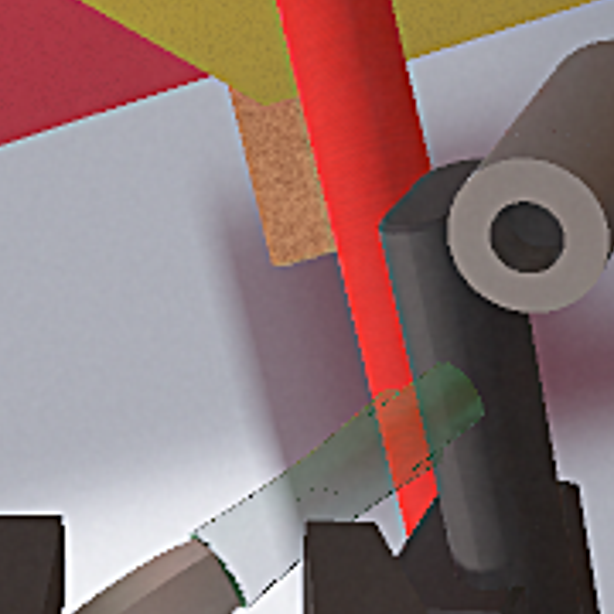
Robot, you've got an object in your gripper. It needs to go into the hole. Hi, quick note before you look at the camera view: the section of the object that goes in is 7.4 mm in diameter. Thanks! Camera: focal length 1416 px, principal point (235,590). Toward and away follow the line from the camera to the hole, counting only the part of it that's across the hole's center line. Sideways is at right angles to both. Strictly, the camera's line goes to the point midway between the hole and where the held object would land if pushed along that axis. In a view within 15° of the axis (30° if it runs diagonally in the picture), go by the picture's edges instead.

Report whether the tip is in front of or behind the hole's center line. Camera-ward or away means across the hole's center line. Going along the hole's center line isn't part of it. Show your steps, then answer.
Tip at (460,390), hole at (526,238)
Gap along the axis ≈ 18.5 mm
Pushed straight in, it lands at (511,309)
Its miss has a component of 68.2 px away from the viewer
Scale that way ≈ 8.06 px/mm
Offset = 68.2 / 8.06 = 8.5 mm
=> Behind
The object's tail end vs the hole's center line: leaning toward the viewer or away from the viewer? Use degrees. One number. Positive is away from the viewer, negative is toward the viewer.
29
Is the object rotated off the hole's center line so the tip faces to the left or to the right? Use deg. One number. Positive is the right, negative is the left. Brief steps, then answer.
Tip at (460,390)
30 mm back along its center line: (236,557)
If it were straight, that would be at (354,556)
The difference has a component of 101.8 px to the left
At about 10.49 px/mm, that's 101.8 / 10.49 = 9.7 mm
Its tail end leans asin(9.7 / 30) = 19° that way, so its tip points to the right
=> 19
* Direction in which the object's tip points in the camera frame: [0.78, -0.59, 0.21]
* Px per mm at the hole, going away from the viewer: 8.4
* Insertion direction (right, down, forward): [0.43, -0.59, 0.68]
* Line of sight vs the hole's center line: 29°
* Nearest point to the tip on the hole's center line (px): (474,316)
